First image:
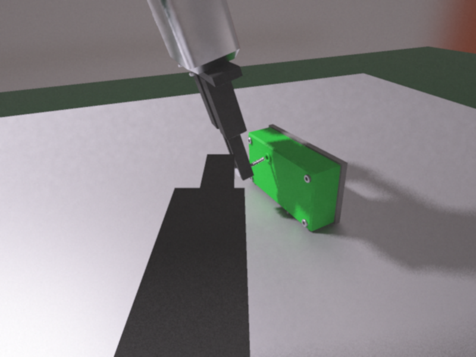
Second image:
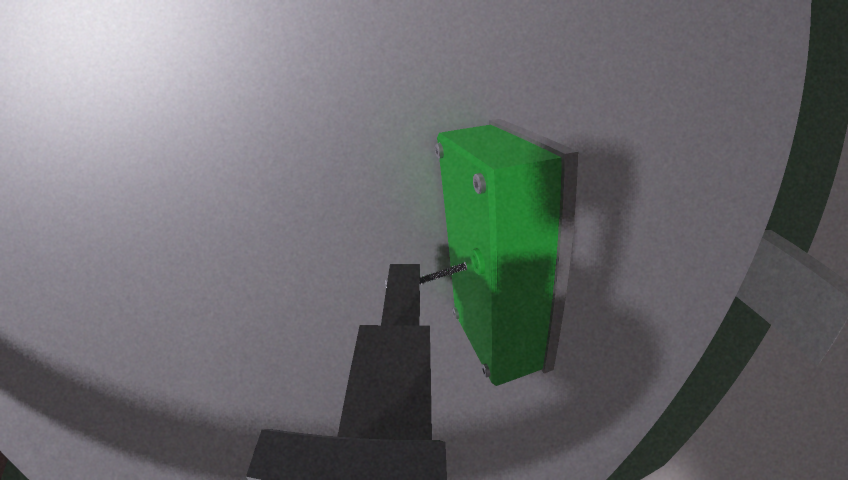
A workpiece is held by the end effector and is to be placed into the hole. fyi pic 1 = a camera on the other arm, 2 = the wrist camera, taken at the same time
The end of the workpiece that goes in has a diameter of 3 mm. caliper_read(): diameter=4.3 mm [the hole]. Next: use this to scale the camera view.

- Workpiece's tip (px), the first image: (263, 158)
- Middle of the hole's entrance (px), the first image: (266, 158)
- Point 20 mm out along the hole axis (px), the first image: (245, 164)
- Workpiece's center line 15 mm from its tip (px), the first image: (249, 166)
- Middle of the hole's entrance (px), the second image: (474, 262)
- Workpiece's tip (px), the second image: (466, 265)
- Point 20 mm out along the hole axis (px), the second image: (416, 277)
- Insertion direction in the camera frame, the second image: [0.96, -0.23, 0.17]
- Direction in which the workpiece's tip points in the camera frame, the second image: [0.95, -0.31, -0.01]
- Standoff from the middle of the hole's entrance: 3.2 mm
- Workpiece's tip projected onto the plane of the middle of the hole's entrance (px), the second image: (475, 263)
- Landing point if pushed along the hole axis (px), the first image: (266, 157)
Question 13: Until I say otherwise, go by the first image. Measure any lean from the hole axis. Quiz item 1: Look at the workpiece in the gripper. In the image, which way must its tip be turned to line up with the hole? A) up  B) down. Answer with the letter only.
B
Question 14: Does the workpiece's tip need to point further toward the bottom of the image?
Yes
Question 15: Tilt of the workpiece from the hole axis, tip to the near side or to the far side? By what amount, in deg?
4° to the far side
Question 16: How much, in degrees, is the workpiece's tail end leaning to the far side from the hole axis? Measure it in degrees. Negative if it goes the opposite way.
-4
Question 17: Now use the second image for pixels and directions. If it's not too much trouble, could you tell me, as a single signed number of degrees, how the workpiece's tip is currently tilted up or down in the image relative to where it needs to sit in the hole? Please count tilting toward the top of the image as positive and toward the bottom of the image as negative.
+3°
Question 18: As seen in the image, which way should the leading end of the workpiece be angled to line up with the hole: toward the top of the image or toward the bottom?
bottom
